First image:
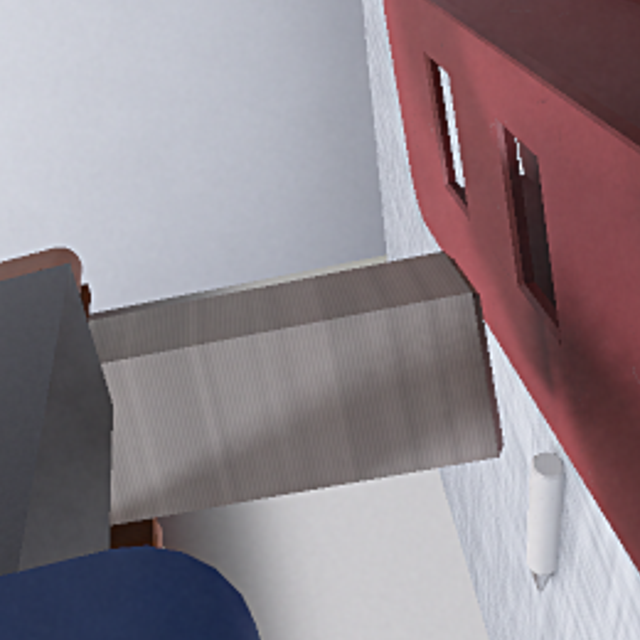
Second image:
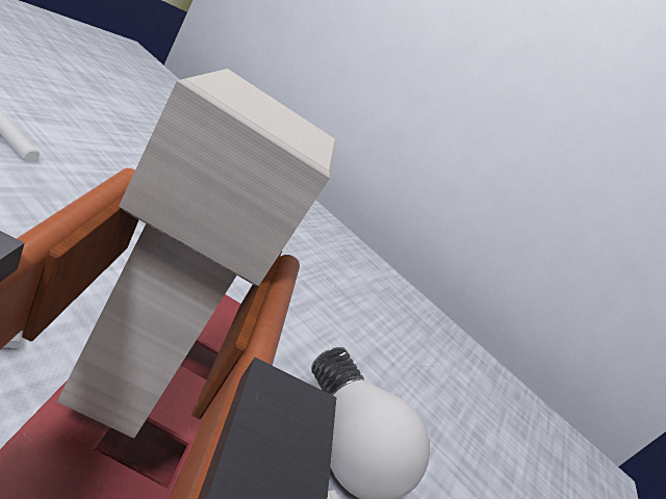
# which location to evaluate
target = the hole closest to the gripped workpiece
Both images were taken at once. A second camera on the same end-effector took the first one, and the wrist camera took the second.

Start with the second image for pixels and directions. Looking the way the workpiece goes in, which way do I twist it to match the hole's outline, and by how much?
Clockwise, 3.5°
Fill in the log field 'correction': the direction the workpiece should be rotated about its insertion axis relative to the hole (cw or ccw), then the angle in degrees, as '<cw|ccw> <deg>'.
cw 3.5
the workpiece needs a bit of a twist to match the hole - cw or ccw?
cw
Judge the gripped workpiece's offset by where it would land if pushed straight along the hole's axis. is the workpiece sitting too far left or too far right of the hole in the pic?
too far left
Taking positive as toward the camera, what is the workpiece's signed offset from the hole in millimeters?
-1.1 mm
